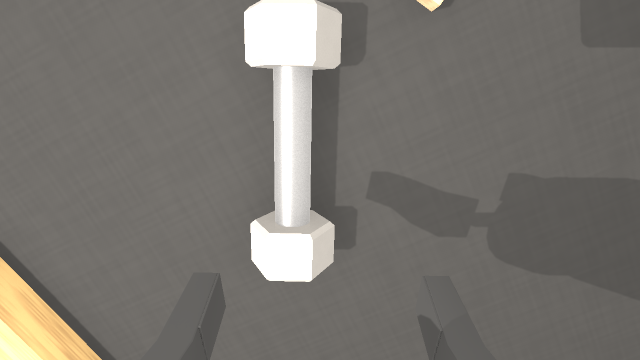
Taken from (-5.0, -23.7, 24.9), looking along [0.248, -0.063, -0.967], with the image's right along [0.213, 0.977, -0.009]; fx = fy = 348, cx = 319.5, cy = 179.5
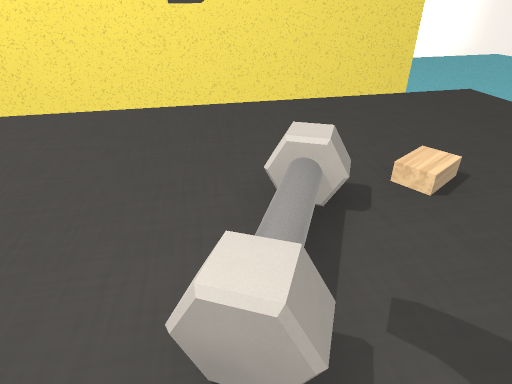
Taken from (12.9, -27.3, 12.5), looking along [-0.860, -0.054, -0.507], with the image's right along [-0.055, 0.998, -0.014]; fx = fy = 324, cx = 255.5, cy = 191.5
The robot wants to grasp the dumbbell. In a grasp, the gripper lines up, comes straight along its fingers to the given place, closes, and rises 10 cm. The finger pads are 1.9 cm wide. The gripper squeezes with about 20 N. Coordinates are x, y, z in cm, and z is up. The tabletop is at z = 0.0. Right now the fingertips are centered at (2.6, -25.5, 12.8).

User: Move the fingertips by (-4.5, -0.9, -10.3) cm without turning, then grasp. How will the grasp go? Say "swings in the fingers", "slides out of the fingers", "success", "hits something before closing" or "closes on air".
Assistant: success

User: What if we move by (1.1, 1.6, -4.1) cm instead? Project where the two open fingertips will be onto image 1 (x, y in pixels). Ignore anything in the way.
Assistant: (280, 257) and (430, 259)

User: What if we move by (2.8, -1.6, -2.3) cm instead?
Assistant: (220, 320) and (381, 323)

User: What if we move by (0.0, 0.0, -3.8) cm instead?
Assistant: (244, 248) and (398, 250)

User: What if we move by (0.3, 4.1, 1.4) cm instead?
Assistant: (326, 299) and (547, 302)

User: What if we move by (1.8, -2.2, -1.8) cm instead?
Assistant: (198, 311) and (365, 313)

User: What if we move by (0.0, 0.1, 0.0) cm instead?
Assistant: (225, 290) and (421, 293)

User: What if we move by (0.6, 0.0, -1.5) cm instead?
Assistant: (236, 283) and (411, 285)
